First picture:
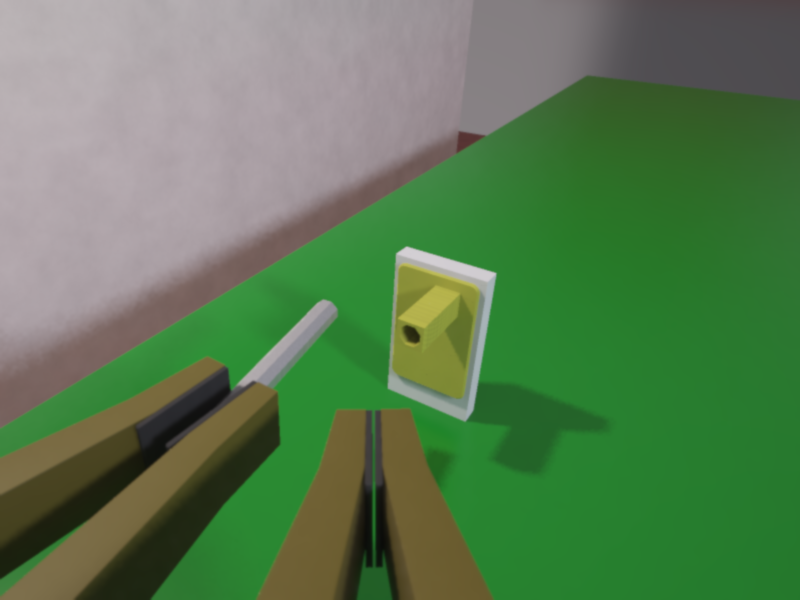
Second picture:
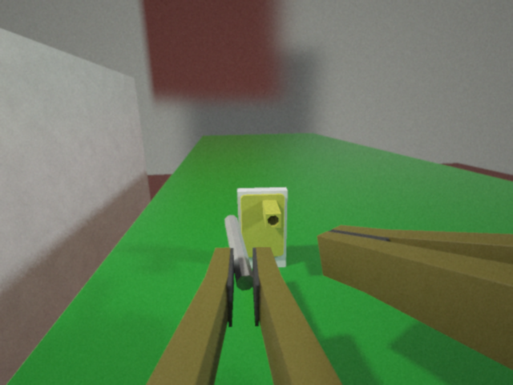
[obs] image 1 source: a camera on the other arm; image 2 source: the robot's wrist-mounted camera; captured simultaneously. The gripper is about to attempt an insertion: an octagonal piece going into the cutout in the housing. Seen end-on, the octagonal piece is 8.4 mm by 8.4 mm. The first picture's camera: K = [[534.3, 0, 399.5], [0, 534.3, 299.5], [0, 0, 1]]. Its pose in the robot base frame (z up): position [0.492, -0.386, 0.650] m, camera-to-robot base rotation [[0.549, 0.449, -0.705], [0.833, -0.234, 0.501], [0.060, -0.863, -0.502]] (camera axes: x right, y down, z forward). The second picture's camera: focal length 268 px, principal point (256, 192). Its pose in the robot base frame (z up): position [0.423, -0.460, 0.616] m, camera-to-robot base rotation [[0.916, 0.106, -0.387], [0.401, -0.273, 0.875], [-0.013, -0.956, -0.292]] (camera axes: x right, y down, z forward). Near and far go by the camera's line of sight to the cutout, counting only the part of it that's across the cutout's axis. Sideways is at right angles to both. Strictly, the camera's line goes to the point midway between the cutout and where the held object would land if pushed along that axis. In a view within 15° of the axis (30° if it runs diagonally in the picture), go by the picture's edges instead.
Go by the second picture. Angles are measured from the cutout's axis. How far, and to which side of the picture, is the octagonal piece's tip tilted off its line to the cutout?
8° to the left

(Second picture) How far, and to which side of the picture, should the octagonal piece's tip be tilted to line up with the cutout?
8° to the right

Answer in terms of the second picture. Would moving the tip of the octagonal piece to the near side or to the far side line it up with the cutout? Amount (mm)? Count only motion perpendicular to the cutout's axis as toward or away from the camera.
7.4 mm to the far side

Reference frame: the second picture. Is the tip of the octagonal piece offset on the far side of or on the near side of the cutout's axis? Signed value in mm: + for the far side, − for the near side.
-7.4

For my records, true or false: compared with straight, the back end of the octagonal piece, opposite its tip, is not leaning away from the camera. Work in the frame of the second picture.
False

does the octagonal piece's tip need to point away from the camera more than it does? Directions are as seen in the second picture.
yes
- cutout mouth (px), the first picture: (409, 335)
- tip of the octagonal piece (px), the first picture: (327, 310)
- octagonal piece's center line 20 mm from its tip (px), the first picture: (299, 339)
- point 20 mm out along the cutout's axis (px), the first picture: (381, 362)
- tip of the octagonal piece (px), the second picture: (231, 220)
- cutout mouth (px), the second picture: (273, 221)
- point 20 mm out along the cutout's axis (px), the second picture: (276, 232)
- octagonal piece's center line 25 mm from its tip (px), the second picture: (235, 238)
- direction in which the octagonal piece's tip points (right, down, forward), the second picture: [-0.19, -0.34, 0.92]
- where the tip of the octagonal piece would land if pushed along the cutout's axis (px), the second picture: (231, 215)
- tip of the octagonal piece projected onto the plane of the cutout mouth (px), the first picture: (342, 299)

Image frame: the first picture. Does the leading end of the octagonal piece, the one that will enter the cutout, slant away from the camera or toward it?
away

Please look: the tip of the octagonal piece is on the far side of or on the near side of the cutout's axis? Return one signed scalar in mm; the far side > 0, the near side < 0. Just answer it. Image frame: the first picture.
15.4

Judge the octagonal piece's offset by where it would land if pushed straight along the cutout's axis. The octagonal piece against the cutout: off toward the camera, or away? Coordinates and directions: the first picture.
away
